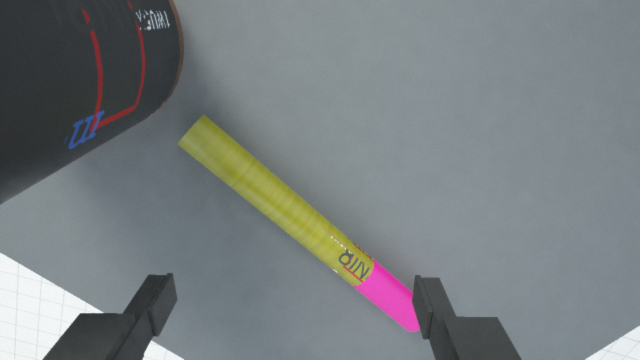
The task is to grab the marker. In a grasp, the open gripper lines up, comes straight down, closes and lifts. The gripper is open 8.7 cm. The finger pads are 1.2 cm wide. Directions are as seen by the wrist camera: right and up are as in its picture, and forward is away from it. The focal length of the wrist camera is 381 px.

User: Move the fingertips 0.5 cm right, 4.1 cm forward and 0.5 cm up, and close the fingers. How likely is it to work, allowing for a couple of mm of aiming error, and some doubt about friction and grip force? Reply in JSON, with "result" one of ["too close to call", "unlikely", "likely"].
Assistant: {"result": "likely"}

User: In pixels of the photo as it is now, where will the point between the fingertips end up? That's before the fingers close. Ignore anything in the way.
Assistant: (311, 251)

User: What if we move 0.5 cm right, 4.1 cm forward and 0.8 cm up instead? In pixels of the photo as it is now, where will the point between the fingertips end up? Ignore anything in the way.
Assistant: (309, 245)

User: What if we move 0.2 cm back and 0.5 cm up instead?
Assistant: (293, 274)

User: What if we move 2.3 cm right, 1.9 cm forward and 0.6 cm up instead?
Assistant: (353, 260)
